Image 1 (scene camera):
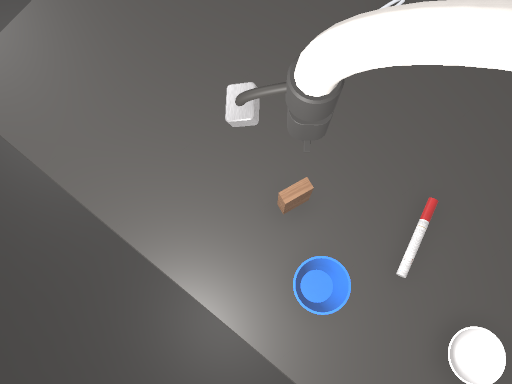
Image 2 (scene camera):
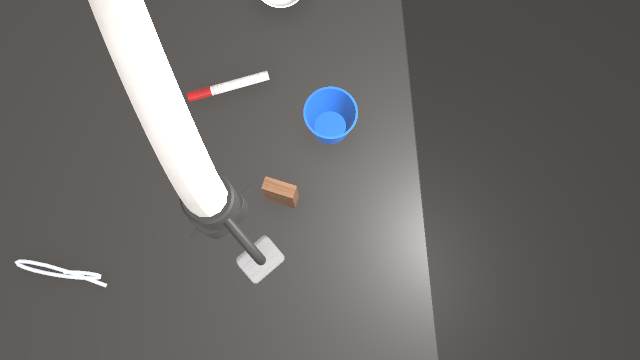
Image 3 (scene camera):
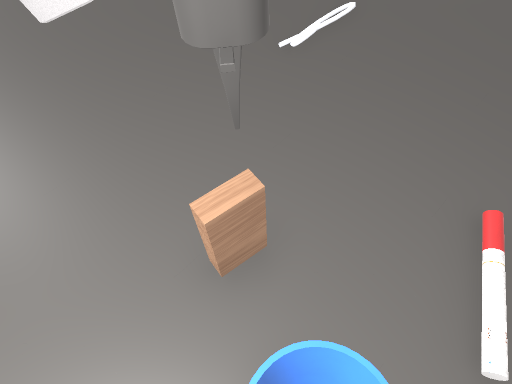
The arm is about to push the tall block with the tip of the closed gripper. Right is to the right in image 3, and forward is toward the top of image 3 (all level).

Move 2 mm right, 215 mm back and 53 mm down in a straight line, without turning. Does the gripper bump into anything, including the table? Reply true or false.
true
